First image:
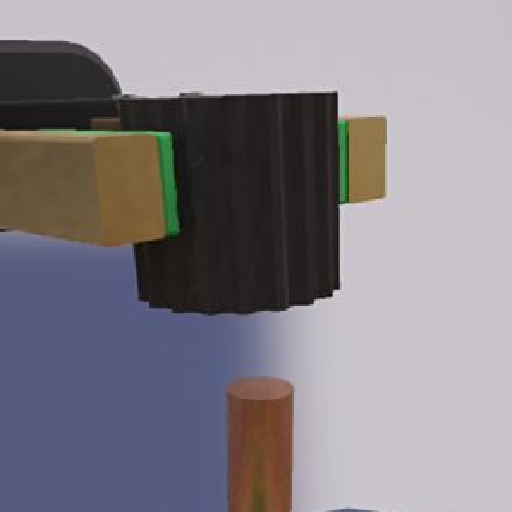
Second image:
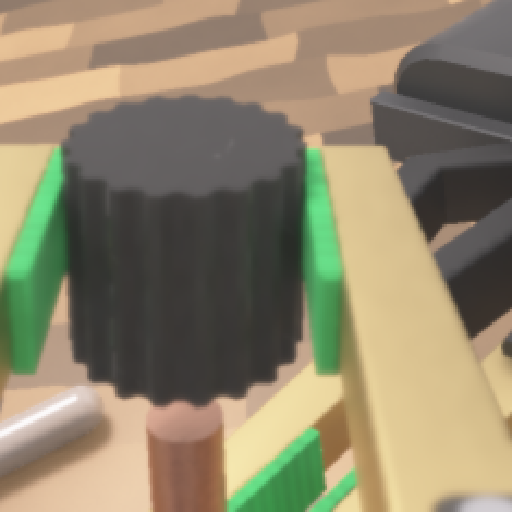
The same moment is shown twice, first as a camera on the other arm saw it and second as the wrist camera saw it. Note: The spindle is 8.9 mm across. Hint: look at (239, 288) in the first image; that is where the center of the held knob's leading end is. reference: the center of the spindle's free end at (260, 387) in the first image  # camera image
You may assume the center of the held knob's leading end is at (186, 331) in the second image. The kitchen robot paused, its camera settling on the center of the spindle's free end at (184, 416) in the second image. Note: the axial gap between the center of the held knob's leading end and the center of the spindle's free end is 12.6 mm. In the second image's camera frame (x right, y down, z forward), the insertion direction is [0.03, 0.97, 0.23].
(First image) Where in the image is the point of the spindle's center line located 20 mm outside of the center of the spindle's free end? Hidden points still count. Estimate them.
(260, 231)
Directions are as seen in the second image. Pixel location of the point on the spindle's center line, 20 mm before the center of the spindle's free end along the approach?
(176, 256)
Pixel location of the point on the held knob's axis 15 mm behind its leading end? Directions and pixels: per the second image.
(185, 205)
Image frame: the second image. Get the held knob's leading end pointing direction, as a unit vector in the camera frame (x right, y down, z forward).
[0.00, 0.96, 0.27]
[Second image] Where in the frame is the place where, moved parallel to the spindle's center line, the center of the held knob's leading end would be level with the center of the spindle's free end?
(191, 432)
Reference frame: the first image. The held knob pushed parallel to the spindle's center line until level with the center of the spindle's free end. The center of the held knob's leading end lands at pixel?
(240, 383)
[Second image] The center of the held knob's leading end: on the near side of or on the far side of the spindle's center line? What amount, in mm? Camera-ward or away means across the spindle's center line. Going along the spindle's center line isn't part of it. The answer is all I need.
3 mm to the near side
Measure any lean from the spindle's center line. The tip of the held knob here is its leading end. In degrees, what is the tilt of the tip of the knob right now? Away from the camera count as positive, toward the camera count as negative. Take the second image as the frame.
+2°
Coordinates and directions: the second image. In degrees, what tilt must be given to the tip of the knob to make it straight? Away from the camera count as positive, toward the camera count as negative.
-2°
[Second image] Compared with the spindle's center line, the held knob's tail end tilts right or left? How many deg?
2° right
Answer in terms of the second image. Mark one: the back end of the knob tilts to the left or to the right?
right
